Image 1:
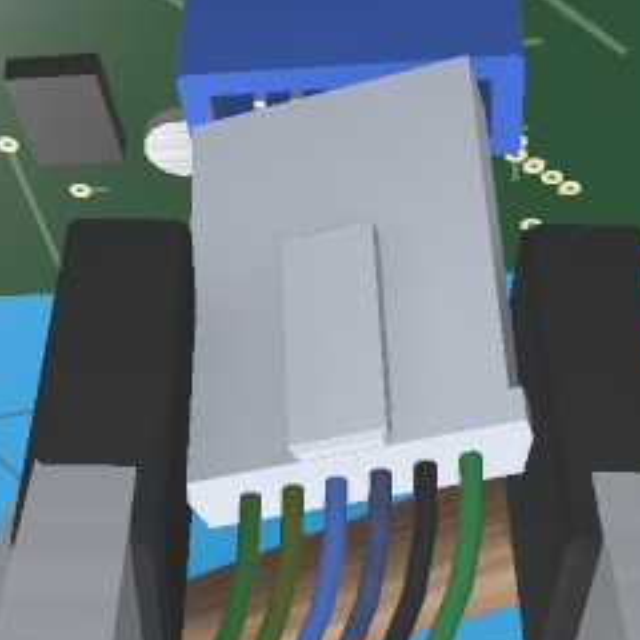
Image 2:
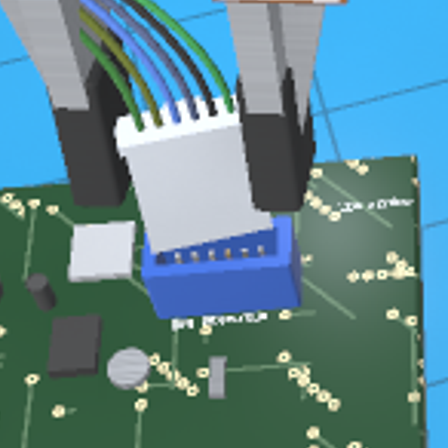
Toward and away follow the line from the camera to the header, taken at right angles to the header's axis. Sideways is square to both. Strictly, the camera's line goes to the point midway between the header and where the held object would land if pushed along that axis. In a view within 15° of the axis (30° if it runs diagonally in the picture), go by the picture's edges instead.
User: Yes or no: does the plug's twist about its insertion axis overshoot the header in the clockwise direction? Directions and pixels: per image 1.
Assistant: No
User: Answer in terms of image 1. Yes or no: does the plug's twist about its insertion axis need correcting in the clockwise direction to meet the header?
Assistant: Yes
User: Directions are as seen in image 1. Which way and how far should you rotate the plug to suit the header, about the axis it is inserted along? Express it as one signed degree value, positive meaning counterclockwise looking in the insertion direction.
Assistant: -12°
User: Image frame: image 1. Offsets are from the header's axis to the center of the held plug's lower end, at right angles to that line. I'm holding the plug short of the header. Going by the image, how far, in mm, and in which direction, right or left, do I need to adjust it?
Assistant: 1 mm, right
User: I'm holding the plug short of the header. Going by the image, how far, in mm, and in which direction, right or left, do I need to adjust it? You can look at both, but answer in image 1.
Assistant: 1 mm, right
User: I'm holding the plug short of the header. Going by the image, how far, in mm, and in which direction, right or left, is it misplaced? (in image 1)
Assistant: 1 mm, left
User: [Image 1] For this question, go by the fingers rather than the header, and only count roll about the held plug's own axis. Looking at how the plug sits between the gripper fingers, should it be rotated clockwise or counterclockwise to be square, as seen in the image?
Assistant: Clockwise
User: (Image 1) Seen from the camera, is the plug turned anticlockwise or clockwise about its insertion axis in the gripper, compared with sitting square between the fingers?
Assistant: Anticlockwise
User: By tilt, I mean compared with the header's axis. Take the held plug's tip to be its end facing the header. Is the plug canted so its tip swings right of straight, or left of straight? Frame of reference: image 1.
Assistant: Left
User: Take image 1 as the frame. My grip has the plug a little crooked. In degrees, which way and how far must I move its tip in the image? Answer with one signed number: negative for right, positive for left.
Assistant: -3°
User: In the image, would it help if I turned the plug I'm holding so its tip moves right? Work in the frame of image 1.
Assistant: Yes
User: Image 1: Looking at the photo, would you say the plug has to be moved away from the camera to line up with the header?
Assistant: Yes
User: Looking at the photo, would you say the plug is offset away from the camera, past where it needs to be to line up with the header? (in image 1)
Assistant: No
